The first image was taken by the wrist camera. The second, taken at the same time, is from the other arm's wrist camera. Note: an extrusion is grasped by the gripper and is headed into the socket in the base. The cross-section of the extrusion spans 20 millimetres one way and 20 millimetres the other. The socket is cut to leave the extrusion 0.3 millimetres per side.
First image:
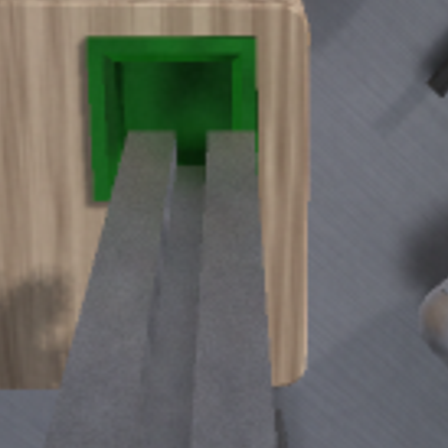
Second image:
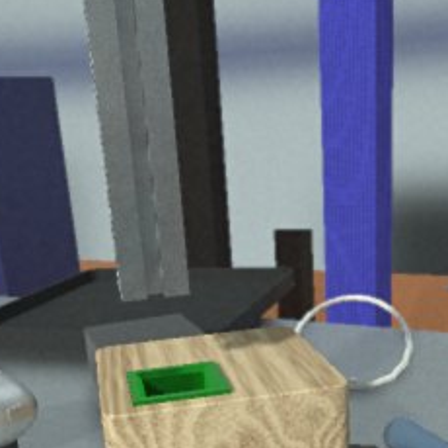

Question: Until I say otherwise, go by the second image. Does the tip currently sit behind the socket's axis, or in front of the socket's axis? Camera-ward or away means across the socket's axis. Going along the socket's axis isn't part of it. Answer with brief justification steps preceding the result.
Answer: The second image: tip at x=153, y=291, socket at x=176, y=379
The first image: tip at x=192, y=191, socket at x=174, y=121
Let g be the gap along the axis, d the offset away from the second image's camera, and s the offset to the right in the second image
s ≈ -4.3 mm
In the second image it looks 27.7 mm out along the axis: 0.95 g + 0.32 d = 27.7
In the first image it looks 10.7 mm out along the axis: 0.22 g + 0.97 d + 0.09 s = 10.7
Solving: g = 27.4 mm, d = 5.2 mm
Answer: Behind
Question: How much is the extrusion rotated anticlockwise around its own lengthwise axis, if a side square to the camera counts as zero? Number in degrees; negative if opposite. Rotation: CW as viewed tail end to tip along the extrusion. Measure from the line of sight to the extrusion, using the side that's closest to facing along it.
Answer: +4
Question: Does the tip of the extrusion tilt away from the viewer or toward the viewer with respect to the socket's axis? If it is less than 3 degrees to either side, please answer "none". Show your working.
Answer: If it were straight, the extrusion would be seen about 78° from end-on
It's seen about 78° from end-on
Its tail end leans 78 - 78 = 0°
Answer: none
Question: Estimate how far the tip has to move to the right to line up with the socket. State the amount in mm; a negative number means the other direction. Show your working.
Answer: Tip at x=153, y=291, socket at x=176, y=379
Gap along the axis ≈ 27.6 mm
Pushed straight in, it lands at x=162, y=376
Its miss has a component of 13.4 px to the left
Scale that way ≈ 3.16 px/mm
Offset = 13.4 / 3.16 = 4.2 mm
Answer: +4.2
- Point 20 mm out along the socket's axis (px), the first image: x=170, y=148
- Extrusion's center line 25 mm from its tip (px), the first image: x=189, y=236
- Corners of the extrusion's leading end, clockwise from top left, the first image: x=128, y=130, x=254, y=131, x=254, y=249, x=133, y=250
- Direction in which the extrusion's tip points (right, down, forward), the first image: [-0.07, -0.39, 0.92]
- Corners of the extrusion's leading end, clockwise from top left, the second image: x=118, y=288, x=181, y=281, x=189, y=294, x=122, y=301
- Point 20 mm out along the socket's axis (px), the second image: x=169, y=317
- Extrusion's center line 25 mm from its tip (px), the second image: x=143, y=207
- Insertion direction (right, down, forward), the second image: [0.07, 0.93, 0.35]
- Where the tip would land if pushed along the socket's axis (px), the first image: x=196, y=150
